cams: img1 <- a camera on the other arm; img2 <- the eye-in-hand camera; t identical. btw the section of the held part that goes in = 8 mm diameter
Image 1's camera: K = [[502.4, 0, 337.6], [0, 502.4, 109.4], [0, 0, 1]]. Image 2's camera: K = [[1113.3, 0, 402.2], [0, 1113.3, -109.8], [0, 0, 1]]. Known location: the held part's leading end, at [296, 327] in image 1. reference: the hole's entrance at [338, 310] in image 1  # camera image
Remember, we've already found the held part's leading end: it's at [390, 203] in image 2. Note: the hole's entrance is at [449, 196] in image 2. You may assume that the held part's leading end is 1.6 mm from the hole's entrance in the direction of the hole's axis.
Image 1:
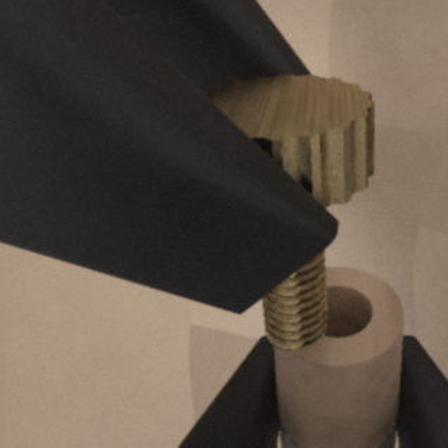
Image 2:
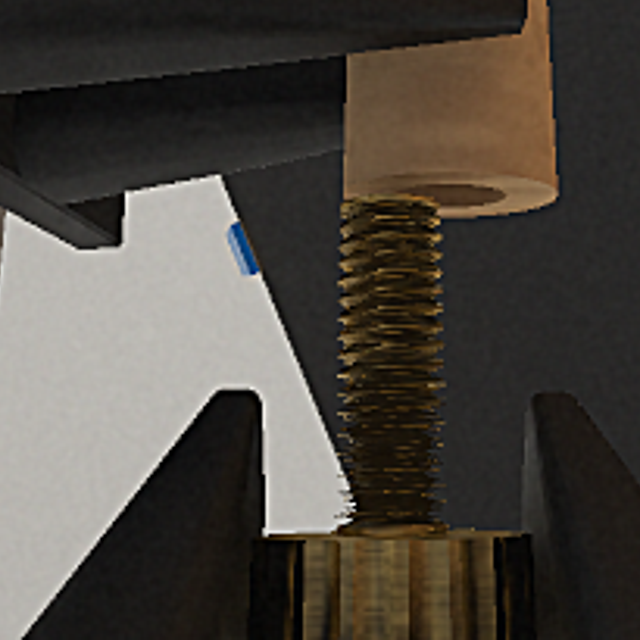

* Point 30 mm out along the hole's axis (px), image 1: [338, 103]
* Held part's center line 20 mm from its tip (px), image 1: [287, 187]
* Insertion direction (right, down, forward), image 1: [0.00, 0.93, 0.38]
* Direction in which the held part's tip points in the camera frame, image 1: [0.02, 0.93, 0.36]
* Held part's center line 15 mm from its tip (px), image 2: [391, 417]
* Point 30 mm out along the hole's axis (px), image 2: [455, 631]
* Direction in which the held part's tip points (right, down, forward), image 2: [-0.01, -0.88, 0.47]
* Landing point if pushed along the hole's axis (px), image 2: [390, 182]
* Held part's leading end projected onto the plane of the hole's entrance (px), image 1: [296, 337]
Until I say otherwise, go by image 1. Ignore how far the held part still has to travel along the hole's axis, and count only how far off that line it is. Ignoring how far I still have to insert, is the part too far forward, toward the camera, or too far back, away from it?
It's too far forward.
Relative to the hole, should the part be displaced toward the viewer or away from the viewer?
Away from the viewer
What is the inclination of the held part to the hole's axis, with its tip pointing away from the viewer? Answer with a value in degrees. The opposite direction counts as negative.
-1.1
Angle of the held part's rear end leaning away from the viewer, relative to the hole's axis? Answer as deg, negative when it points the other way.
1.1
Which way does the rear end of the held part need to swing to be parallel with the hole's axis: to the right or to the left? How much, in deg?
1.1 degrees right
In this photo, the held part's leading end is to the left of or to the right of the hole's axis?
Left
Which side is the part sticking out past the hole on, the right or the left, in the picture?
left
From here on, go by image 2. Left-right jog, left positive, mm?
-5 mm
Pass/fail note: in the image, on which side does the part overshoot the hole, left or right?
Left
